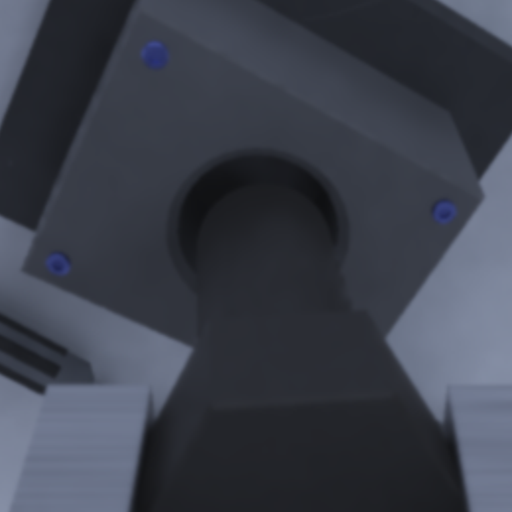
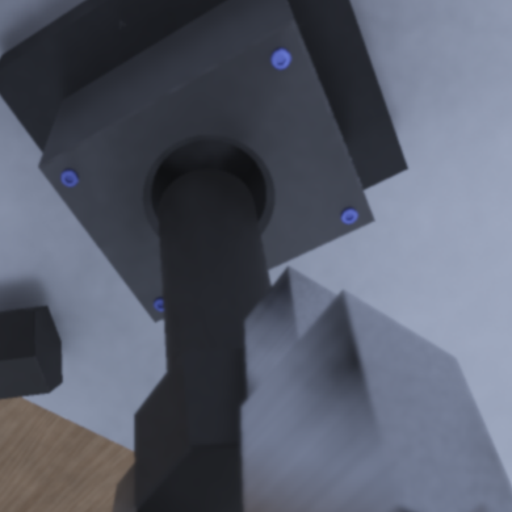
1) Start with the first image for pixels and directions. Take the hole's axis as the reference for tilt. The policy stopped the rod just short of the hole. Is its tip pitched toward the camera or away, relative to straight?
Its tip is pitched away from the camera.
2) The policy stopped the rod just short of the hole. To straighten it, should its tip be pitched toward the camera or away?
Its tip should be pitched toward the camera.
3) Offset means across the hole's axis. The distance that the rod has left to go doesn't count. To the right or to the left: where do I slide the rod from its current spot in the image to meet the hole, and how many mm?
To the left, 1.0 mm
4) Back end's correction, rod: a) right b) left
b
